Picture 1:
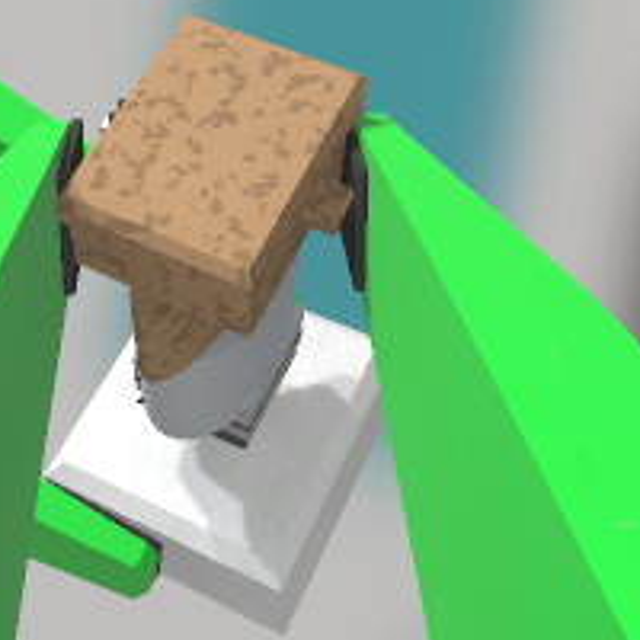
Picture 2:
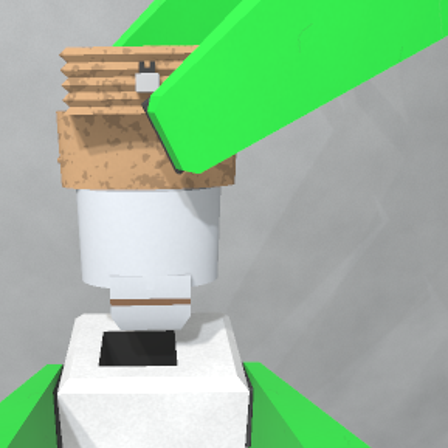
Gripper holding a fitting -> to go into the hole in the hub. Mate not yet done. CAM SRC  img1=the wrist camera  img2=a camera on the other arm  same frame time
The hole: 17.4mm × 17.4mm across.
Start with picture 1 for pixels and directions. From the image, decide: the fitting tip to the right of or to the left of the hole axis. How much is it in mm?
Right, 0.3 mm
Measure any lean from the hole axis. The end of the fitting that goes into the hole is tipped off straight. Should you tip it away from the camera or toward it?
toward
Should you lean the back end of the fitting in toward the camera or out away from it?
away
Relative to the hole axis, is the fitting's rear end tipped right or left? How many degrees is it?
Right, 3°
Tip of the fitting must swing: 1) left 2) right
2
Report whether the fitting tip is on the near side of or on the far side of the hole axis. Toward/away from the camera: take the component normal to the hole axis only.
Near side
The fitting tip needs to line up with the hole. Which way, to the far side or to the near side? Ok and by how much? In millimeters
Far side, 3.7 mm
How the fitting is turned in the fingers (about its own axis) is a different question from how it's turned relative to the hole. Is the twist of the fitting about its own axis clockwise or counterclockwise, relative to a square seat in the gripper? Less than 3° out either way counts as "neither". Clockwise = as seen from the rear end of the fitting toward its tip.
Clockwise
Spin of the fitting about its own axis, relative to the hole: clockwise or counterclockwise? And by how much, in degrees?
Counterclockwise, 1°
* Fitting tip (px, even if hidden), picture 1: [220, 377]
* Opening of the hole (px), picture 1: [218, 376]
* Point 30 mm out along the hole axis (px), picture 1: [201, 259]
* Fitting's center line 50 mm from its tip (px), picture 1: [216, 161]
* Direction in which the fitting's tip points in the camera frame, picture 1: [0.02, 0.63, 0.78]
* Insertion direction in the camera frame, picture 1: [0.09, 0.65, 0.75]
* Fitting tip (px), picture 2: [150, 318]
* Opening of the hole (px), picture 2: [138, 347]
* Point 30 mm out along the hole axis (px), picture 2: [135, 219]
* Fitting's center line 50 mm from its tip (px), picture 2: [146, 77]
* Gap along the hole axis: 6.3 mm
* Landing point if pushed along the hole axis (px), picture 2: [150, 342]
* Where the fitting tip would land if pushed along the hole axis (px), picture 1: [223, 398]
